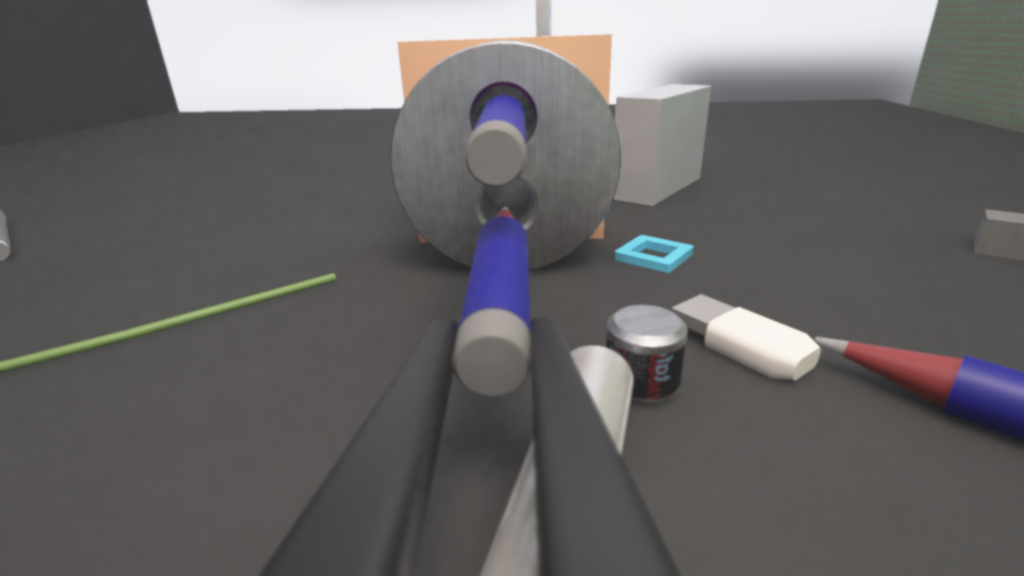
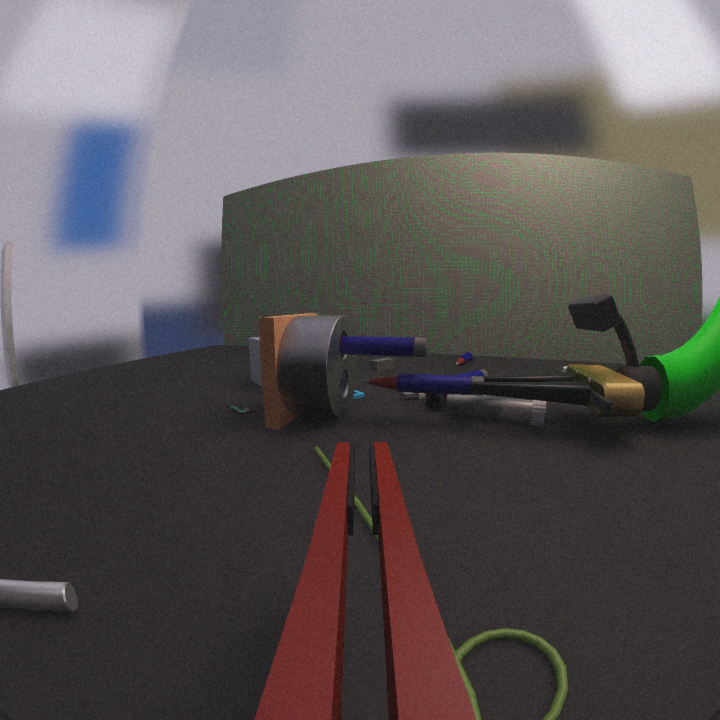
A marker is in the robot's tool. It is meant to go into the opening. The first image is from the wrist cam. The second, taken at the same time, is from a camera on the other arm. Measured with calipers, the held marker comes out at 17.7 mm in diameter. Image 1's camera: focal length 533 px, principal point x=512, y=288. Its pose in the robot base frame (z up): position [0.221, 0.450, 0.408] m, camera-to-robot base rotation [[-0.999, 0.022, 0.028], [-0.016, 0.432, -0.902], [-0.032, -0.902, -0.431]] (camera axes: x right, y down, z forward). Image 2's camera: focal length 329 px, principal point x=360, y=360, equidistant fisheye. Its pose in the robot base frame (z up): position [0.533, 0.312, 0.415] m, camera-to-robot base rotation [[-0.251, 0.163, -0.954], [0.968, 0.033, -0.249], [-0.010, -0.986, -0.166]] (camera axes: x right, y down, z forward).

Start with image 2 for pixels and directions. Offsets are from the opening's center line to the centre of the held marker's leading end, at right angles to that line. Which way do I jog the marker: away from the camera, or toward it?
away
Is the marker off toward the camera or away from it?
toward
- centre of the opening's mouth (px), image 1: x=506, y=205
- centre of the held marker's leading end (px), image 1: x=505, y=208
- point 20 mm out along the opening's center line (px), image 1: x=505, y=219
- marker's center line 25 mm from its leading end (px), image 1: x=503, y=228
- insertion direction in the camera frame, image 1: [0.02, -0.43, 0.90]
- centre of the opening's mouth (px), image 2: x=344, y=383
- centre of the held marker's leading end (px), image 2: x=360, y=381
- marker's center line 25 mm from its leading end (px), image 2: x=385, y=382
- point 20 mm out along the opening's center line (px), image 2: x=364, y=384
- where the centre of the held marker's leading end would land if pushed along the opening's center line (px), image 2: x=344, y=380
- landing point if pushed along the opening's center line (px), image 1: x=506, y=197
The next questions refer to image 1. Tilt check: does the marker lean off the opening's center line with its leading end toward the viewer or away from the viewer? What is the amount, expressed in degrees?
0°
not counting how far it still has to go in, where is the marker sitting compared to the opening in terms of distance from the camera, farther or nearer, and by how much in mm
nearer, 3.5 mm
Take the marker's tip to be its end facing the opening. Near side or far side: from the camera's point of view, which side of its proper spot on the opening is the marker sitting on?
Near side
